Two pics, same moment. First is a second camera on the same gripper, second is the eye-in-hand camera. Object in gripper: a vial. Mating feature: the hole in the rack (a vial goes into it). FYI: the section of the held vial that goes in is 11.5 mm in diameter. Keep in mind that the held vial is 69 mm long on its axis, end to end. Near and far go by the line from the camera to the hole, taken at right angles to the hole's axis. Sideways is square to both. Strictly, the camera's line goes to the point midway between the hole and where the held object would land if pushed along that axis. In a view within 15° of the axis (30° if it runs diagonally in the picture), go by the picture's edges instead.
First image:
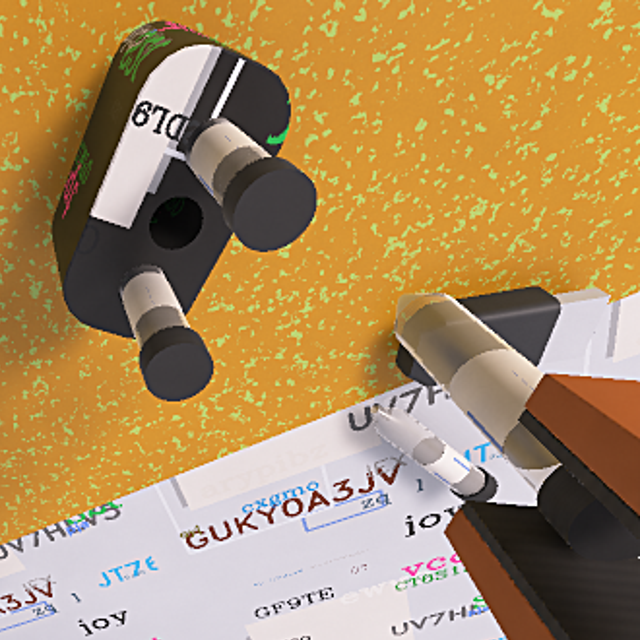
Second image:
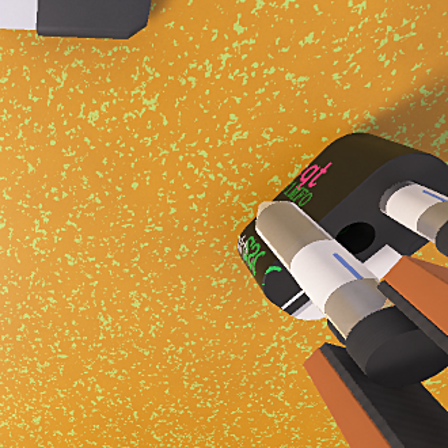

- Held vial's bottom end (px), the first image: (404, 299)
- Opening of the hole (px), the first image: (176, 223)
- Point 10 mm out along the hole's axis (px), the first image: (186, 240)
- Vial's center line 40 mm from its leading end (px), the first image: (507, 399)
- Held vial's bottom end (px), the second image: (263, 206)
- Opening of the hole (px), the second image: (354, 238)
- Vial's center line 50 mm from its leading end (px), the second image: (352, 298)
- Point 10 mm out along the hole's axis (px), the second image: (368, 249)
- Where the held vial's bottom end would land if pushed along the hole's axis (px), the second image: (242, 184)
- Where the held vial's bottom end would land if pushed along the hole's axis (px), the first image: (353, 253)
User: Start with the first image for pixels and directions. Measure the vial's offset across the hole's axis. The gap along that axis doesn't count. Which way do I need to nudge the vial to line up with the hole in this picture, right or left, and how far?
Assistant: Left, 23.9 mm
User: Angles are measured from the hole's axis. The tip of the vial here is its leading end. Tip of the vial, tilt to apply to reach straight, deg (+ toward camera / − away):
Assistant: 7°
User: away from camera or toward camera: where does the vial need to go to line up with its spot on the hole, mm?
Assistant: toward camera, 38.1 mm
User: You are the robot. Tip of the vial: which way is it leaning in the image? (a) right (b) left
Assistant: a
